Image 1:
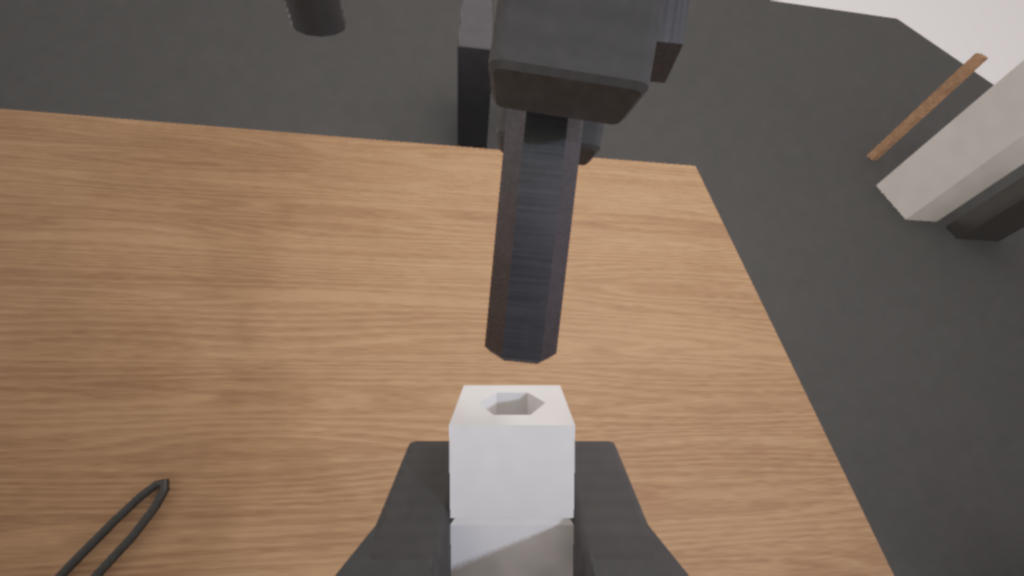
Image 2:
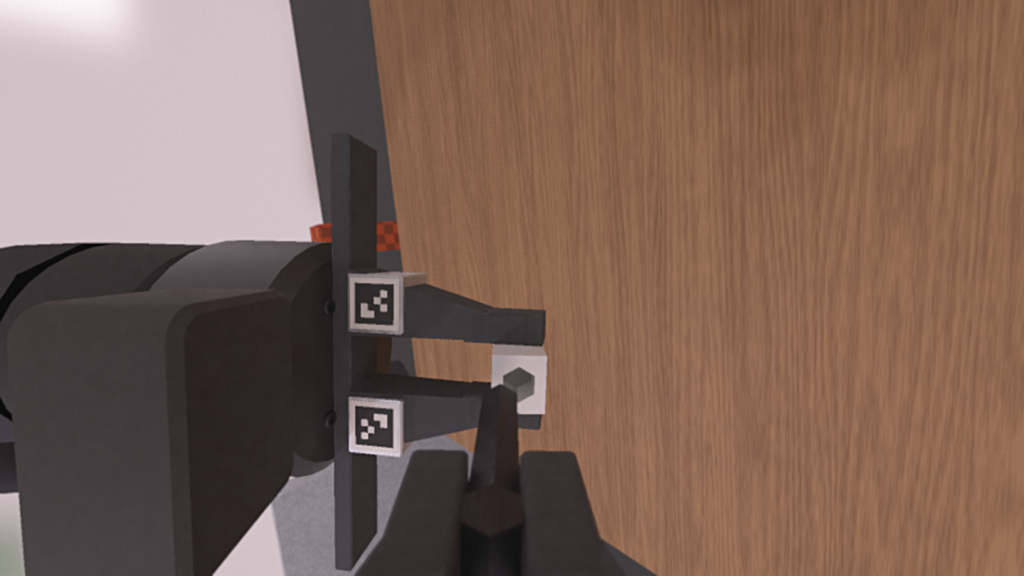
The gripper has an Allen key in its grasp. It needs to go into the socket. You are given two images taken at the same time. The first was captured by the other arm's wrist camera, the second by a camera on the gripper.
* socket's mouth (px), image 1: [511, 402]
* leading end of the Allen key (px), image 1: [520, 354]
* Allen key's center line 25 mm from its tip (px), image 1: [541, 151]
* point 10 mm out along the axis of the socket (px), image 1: [511, 332]
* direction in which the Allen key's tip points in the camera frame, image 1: [-0.10, 0.99, 0.11]
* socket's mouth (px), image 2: [518, 384]
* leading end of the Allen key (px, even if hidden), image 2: [500, 400]
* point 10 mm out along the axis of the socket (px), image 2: [520, 399]
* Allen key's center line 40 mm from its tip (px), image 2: [490, 546]
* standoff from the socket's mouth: 8 mm
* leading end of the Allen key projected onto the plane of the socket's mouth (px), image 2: [499, 388]
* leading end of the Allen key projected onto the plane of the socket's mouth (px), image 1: [520, 417]

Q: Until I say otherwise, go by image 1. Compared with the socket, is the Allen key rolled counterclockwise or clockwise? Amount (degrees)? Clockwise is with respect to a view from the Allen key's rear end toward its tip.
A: 0.0°

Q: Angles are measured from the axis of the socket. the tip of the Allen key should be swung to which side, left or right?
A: right

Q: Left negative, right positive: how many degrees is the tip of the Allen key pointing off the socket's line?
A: -5.8°

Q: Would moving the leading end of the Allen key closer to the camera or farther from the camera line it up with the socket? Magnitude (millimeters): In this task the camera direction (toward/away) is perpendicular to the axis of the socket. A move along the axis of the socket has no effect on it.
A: farther, 5 mm

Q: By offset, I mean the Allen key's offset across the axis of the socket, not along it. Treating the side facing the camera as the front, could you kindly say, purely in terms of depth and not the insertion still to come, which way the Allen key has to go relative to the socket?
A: Toward the back

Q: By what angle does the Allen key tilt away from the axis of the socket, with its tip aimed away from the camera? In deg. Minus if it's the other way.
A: 1.6

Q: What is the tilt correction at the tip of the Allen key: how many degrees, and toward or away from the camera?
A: 1.6° toward the camera
